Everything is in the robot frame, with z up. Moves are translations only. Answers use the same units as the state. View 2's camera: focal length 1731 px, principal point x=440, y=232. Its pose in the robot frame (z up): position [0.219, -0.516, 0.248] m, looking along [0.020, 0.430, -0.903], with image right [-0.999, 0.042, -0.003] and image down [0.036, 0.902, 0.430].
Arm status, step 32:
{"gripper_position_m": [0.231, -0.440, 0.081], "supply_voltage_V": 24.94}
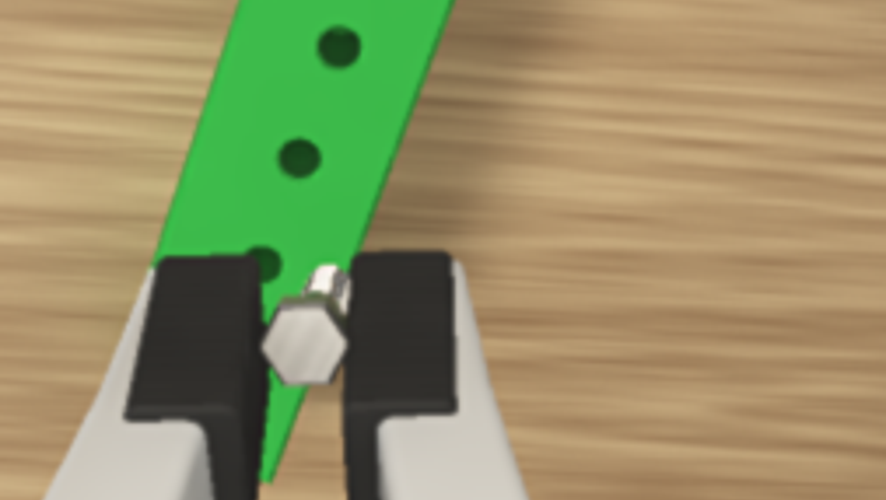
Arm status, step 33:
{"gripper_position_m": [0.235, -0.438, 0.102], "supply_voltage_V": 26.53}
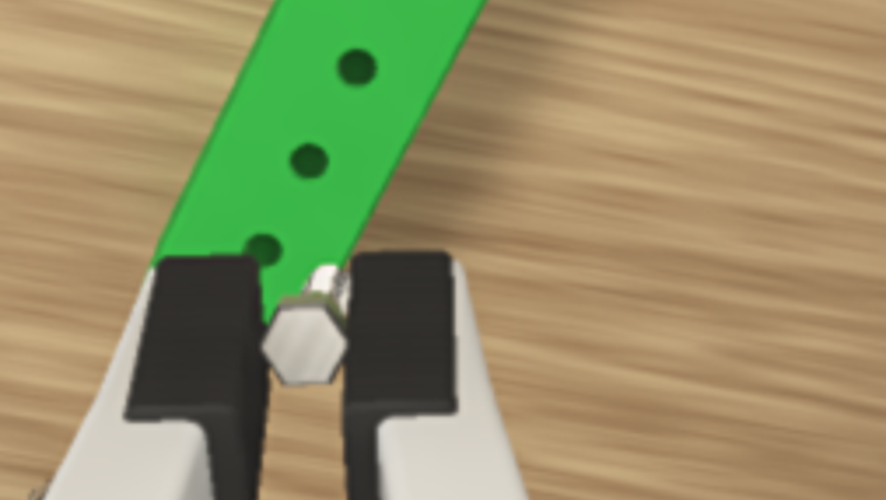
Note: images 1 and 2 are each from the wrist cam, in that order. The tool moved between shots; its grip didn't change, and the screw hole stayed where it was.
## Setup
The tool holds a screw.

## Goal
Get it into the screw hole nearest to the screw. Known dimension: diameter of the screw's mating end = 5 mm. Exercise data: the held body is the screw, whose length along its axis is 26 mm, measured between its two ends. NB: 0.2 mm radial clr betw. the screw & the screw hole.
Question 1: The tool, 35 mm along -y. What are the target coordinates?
[0.235, -0.473, 0.102]
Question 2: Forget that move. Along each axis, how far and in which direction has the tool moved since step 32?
[0.004, 0.002, 0.021]
